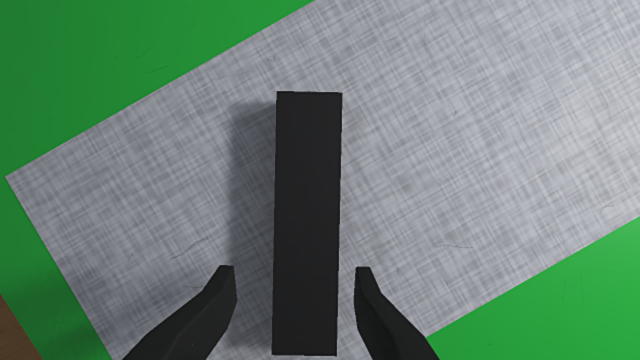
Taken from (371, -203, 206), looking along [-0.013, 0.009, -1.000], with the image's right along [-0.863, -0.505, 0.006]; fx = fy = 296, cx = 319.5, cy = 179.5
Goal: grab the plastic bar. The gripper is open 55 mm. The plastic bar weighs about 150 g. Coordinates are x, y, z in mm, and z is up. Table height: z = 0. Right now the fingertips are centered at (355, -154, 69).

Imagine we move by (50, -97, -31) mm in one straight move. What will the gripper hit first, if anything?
Nothing

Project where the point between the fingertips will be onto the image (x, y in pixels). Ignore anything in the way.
(309, 71)
